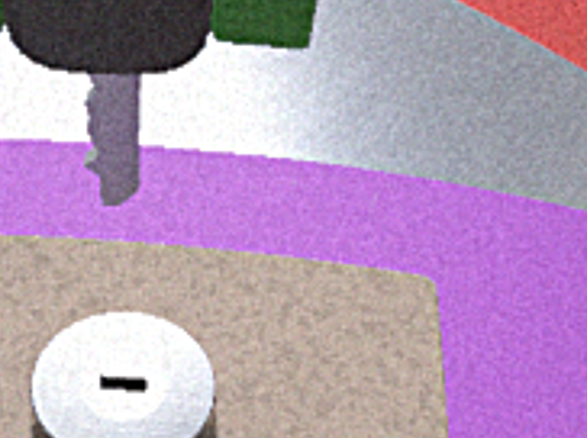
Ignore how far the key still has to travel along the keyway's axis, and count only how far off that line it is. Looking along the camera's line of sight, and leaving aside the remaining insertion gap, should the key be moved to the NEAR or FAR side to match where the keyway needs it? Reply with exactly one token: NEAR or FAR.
NEAR

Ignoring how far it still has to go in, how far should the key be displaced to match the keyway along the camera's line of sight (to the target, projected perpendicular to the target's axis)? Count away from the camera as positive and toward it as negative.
-3.8 mm

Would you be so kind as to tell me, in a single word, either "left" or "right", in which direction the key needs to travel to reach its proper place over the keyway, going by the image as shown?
right

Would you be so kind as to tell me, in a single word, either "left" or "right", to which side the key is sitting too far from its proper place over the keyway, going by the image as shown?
left
